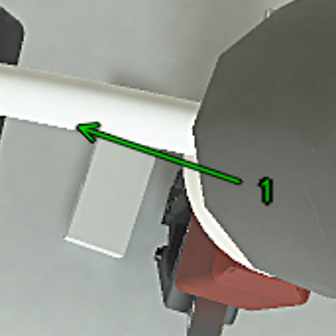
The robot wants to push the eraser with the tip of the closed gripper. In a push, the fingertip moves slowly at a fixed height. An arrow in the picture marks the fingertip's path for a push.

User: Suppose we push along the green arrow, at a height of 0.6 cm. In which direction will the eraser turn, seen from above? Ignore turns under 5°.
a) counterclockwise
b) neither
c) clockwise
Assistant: a
